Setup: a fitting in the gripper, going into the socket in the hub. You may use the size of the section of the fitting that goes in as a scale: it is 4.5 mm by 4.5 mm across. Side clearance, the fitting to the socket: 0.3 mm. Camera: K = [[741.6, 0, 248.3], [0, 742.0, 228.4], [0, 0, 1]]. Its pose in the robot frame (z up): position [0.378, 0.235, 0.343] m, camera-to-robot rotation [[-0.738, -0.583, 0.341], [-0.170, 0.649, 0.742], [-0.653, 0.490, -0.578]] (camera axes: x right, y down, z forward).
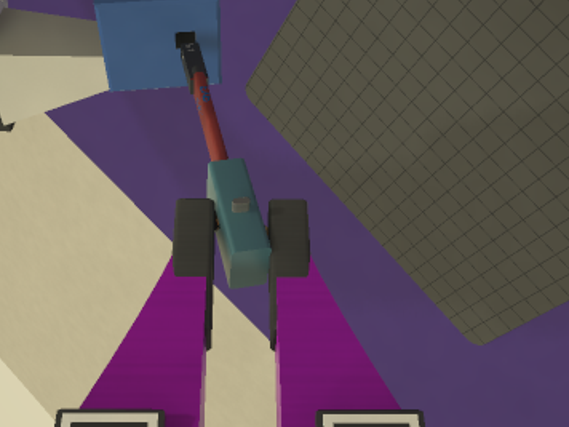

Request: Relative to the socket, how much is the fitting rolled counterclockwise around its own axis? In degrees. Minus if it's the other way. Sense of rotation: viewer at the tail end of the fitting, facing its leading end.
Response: -3.4
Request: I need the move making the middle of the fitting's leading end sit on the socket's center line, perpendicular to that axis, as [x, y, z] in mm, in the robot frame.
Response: [0.4, 1.1, 0.4]
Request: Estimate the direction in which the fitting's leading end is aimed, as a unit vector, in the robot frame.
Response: [0.82, -0.03, -0.58]
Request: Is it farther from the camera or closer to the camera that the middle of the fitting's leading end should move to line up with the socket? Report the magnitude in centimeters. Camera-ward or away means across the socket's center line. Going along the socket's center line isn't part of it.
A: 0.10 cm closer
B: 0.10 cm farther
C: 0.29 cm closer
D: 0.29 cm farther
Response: B
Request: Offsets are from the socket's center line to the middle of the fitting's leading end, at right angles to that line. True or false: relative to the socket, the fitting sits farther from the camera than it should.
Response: False
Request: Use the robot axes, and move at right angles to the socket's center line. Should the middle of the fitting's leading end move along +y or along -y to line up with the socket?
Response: +y
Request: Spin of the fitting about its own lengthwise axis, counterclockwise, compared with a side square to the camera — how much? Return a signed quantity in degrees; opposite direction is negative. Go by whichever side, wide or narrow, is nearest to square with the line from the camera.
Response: -12.8
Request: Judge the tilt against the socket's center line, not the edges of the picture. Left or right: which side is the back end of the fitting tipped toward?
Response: Right
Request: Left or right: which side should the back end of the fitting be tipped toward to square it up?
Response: Left
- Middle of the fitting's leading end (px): [189, 49]
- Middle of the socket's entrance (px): [185, 40]
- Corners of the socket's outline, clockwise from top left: [175, 32], [194, 31], [195, 47], [176, 48]
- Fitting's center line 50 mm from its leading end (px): [230, 198]
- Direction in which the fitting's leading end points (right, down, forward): [-0.22, -0.78, 0.59]
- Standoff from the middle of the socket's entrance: 0.52 cm
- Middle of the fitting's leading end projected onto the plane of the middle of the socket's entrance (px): [188, 36]
